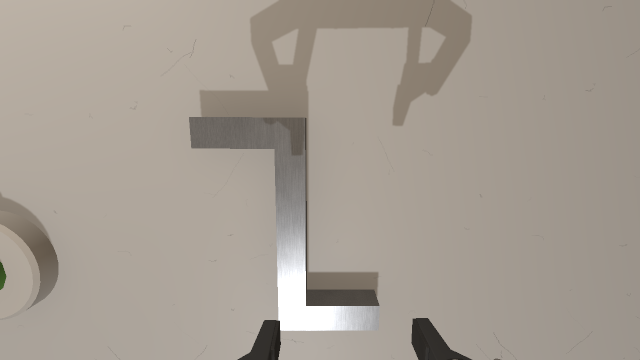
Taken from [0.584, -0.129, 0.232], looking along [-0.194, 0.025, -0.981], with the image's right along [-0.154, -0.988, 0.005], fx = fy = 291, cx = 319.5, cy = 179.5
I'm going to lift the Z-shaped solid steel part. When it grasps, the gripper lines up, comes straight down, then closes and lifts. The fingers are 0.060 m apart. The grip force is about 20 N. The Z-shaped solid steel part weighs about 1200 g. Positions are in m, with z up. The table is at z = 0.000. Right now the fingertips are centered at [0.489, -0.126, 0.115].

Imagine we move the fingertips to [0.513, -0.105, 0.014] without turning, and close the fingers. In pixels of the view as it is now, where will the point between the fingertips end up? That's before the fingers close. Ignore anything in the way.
[302, 217]

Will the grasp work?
Yes.

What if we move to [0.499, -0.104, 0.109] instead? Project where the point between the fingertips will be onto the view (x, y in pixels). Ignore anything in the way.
[295, 309]

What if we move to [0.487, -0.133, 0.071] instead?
[349, 281]

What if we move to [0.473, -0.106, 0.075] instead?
[309, 311]

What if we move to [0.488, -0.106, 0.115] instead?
[302, 338]

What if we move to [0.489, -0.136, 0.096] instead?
[360, 302]

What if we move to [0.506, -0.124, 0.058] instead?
[329, 245]

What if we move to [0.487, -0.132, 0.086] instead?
[351, 296]

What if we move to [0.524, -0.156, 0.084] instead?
[386, 226]
